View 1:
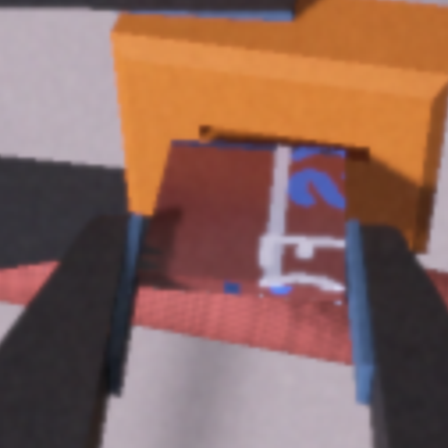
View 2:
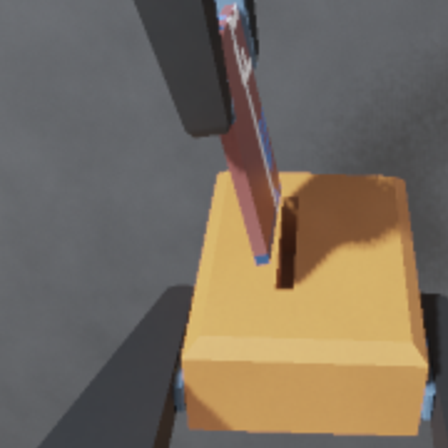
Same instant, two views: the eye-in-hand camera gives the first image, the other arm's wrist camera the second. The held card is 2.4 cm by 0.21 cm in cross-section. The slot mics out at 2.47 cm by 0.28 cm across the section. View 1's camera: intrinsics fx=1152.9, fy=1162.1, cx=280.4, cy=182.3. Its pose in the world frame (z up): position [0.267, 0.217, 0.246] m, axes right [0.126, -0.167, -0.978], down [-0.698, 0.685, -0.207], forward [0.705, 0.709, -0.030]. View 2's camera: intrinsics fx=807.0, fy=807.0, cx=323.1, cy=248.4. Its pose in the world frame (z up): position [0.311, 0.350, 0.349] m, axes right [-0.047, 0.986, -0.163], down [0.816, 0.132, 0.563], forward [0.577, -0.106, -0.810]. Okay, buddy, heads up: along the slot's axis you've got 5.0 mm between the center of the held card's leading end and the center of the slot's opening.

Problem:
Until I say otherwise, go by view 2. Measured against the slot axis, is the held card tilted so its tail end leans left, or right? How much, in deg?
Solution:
13° left

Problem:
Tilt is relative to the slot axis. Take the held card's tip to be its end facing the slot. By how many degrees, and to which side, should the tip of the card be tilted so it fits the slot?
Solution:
13° to the left
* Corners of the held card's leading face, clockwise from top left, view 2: (270, 191), (282, 189), (270, 264), (256, 266)
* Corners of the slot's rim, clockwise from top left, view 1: (199, 124), (370, 147), (369, 162), (200, 139)

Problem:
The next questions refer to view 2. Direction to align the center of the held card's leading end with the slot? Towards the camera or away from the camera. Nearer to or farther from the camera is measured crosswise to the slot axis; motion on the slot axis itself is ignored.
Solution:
Away
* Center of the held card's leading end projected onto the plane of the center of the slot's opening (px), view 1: (265, 126)
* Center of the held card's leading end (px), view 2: (270, 225)
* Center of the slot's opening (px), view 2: (287, 239)
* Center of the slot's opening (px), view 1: (283, 143)
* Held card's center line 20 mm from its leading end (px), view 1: (247, 230)
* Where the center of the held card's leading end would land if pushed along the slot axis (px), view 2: (270, 249)
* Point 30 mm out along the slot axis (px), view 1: (239, 304)

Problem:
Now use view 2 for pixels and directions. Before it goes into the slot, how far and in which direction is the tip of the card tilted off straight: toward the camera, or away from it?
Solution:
8° toward the camera

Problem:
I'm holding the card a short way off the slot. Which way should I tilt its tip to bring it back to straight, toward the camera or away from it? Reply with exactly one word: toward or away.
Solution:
away
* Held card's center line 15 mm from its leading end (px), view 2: (247, 138)
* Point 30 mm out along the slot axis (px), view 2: (289, 73)
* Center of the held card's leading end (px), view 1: (258, 150)
